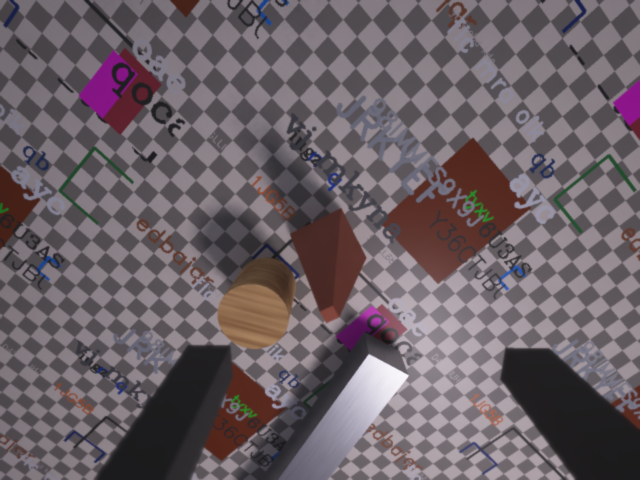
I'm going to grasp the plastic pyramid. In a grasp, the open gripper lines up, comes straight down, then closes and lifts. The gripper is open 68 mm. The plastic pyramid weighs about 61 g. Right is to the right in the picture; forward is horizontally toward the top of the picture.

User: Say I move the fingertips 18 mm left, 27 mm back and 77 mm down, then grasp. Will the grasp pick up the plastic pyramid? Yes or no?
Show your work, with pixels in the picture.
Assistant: Open fingertips: (243, 312) and (379, 313)
Their height above the table: 81 mm
Way in: clear.
The fingers overlap it by 11 mm from their tips.
They only catch its edge, so the first finger pushes it aside.
Answer: No

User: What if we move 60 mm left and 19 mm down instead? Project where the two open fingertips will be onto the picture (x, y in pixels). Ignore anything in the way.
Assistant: (60, 319) and (275, 320)

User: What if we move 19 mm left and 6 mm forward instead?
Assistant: (157, 337) and (427, 339)
